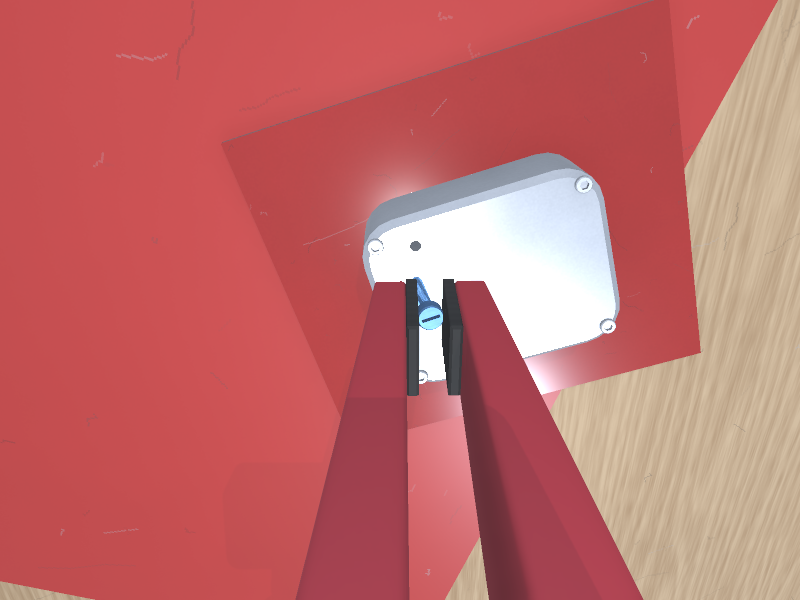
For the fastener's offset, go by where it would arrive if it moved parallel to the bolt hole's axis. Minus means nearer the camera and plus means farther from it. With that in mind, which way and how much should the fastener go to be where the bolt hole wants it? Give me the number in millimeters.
+2.3 mm
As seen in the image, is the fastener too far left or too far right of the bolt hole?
Too far left
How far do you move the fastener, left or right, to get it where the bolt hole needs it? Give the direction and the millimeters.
1.0 mm right
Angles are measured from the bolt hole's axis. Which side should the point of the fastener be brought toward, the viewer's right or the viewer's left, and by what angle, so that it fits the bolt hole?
The viewer's right, 7°
